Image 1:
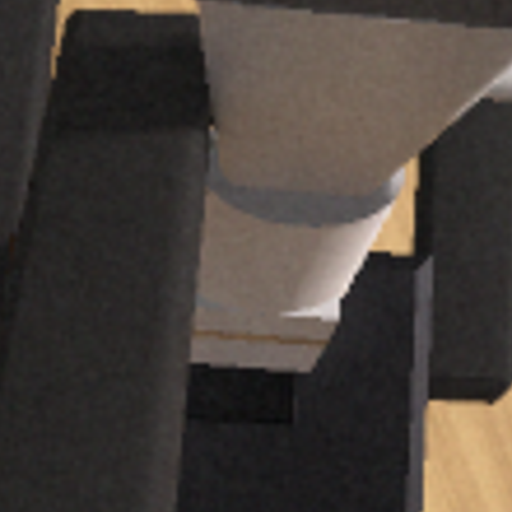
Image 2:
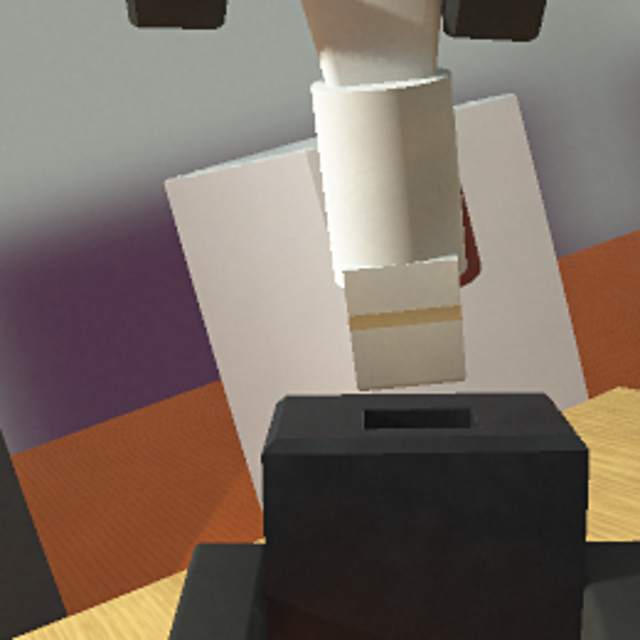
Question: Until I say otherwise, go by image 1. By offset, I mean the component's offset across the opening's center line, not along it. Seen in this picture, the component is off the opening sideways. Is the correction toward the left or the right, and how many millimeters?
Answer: Toward the left, 2 mm

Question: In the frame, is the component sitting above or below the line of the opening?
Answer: Above

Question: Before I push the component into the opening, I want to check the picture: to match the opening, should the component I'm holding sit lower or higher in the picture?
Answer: lower

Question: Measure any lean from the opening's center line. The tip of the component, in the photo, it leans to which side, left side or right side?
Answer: left

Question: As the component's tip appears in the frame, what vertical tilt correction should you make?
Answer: Tip tilted up

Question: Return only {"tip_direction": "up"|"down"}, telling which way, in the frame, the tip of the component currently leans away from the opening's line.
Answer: {"tip_direction": "down"}
